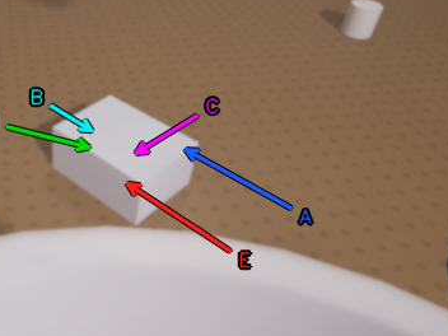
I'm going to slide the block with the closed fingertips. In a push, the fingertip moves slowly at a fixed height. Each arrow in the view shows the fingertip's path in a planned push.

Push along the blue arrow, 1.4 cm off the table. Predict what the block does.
It slides, and turns counterclockwise by about 10° (seen from above).
